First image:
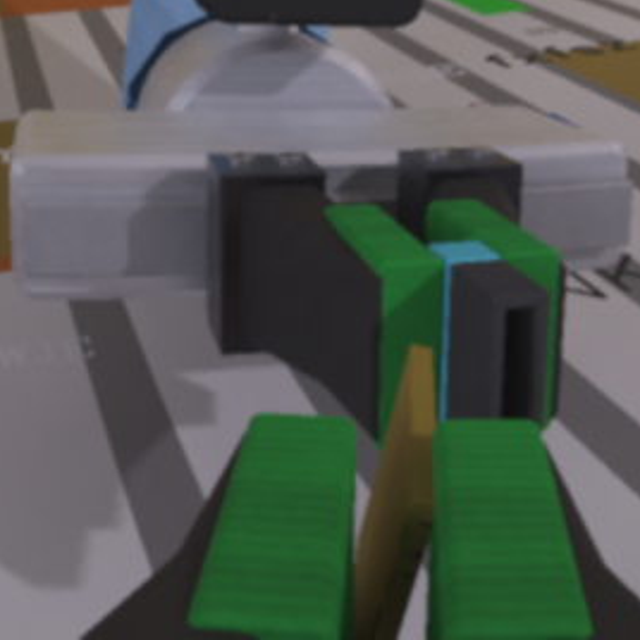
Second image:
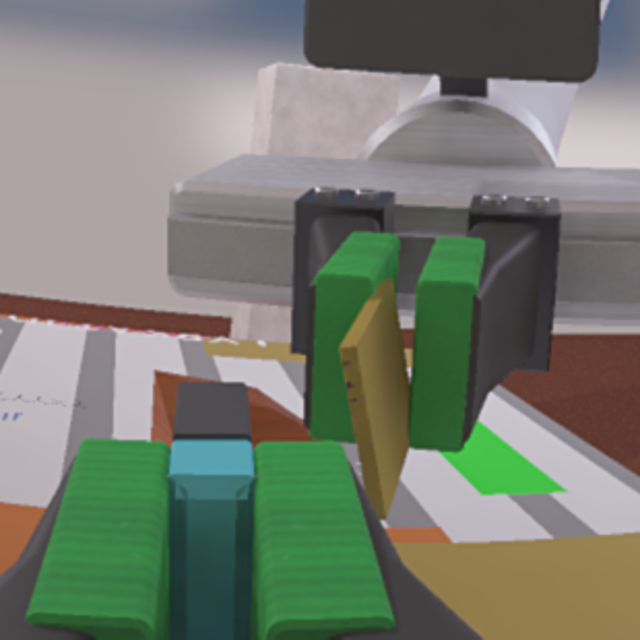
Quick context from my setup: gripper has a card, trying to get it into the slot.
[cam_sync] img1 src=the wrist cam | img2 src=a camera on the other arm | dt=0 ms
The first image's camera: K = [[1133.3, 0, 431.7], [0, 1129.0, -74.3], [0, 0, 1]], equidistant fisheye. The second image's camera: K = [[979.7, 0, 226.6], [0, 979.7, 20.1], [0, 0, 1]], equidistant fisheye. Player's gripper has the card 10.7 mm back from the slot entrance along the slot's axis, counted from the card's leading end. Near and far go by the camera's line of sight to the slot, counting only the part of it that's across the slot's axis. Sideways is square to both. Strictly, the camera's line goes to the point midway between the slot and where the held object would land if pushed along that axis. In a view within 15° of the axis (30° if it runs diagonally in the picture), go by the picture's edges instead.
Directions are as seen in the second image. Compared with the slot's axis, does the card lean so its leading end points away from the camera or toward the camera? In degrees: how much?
4 degrees toward
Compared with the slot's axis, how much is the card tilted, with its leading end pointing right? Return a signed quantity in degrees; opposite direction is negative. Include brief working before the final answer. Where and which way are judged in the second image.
Leading end at [363, 437]
30 mm back along its center line: [396, 358]
If it were straight, that would be at [335, 354]
The difference has a component of 59.8 px right
At about 6.63 px/mm, that's 59.8 / 6.63 = 9.0 mm
Its rear end leans asin(9.0 / 30) = 17° that way, so its leading end points left
So: -17
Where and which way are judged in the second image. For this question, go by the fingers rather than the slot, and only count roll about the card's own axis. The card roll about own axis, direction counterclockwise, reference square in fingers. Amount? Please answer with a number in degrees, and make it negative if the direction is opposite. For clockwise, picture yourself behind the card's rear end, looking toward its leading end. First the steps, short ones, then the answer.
Across its leading end, its midline runs from [354, 438] to [371, 436]
Square in the fingers, that would run from [354, 436] to [371, 438]
So it's rolled about 12° clockwise
So: -12
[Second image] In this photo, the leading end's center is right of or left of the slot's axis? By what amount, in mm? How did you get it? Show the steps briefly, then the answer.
Leading end at [363, 437], slot at [211, 498]
Gap along the axis ≈ 10.7 mm
Pushed straight in, it lands at [376, 476]
Its miss has a component of 167.1 px right
Scale that way ≈ 9.01 px/mm
Offset = 167.1 / 9.01 = 18.5 mm
So: 18.5 mm right
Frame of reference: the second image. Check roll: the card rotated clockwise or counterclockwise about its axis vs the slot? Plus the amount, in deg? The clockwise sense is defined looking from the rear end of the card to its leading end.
12 degrees clockwise
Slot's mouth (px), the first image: [516, 409]
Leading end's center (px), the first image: [393, 447]
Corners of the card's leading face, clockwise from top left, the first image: [410, 343], [431, 347], [376, 543], [357, 539]
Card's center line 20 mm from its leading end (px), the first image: [390, 547]
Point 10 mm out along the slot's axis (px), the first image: [552, 444]
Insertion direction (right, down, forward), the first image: [-0.33, -0.01, 0.95]
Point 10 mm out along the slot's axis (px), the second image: [211, 460]
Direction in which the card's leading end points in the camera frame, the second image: [-0.30, 0.00, -0.95]
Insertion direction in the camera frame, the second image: [0.01, 0.01, -1.00]
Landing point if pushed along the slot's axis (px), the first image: [364, 407]
